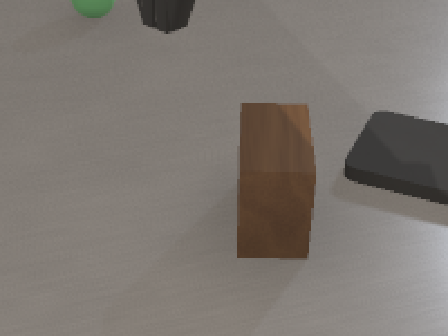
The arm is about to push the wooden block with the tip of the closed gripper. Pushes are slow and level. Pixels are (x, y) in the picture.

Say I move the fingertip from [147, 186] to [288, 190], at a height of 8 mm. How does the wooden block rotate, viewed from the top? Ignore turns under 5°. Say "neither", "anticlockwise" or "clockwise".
clockwise
